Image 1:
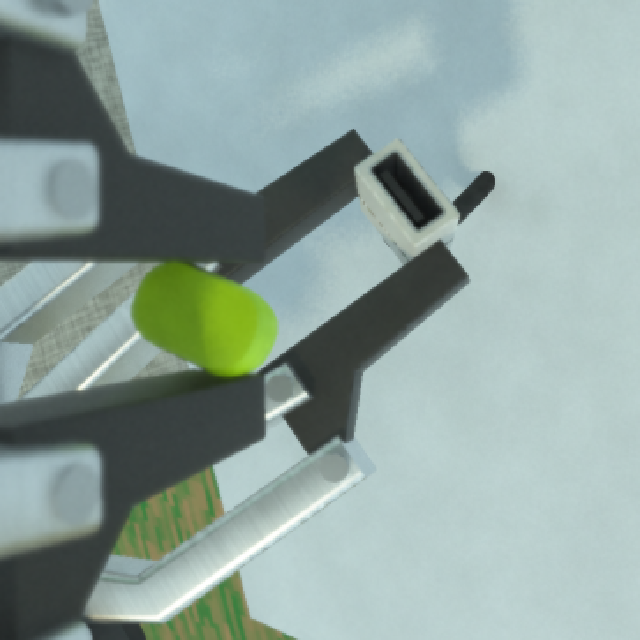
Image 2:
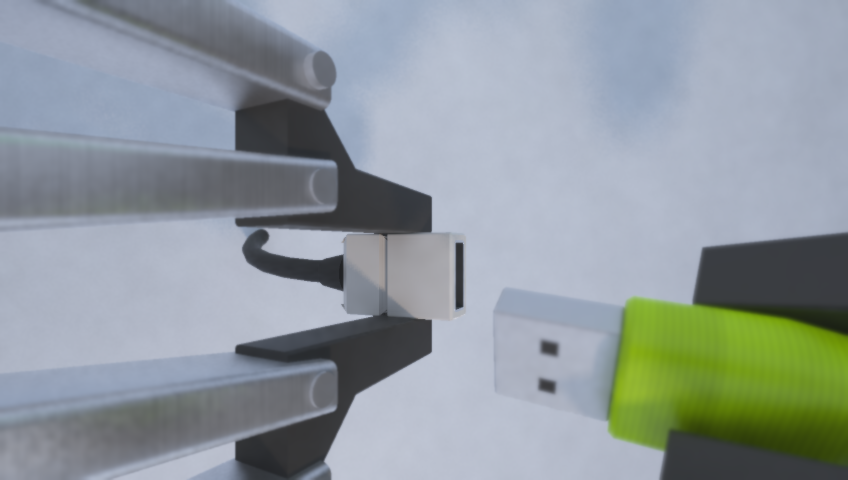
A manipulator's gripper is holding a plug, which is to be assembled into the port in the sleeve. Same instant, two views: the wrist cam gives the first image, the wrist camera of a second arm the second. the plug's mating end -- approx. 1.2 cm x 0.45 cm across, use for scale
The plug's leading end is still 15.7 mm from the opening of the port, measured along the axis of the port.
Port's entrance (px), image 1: [406, 190]
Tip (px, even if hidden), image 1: [229, 326]
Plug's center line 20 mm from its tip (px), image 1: [209, 320]
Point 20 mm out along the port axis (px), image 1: [408, 145]
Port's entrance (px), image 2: [459, 275]
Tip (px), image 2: [499, 341]
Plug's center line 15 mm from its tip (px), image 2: [650, 373]
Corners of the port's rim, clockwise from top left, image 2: [455, 242], [463, 242], [463, 307], [455, 310]
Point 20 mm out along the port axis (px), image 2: [570, 278]
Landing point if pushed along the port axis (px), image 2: [373, 331]
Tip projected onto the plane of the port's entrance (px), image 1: [248, 340]

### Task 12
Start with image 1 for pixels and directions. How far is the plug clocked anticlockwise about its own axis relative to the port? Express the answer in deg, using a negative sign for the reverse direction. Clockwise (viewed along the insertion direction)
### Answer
30.6

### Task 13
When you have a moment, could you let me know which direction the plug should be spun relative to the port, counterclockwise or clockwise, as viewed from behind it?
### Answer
Clockwise

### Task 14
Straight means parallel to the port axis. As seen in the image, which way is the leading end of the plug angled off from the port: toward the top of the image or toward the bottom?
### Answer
top

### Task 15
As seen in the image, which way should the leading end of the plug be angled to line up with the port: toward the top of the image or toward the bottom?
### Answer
bottom

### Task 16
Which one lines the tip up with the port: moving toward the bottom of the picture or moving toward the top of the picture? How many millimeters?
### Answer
22.6 mm up

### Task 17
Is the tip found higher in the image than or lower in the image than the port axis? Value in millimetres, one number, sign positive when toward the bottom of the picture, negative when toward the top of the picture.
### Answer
22.6

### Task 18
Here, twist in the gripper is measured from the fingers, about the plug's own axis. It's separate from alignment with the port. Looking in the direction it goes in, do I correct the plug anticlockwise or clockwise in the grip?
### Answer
anticlockwise

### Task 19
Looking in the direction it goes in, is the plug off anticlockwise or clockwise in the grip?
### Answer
clockwise

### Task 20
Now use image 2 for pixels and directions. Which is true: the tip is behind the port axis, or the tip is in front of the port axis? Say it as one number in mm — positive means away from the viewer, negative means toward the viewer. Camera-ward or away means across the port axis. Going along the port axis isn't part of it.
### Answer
-32.3
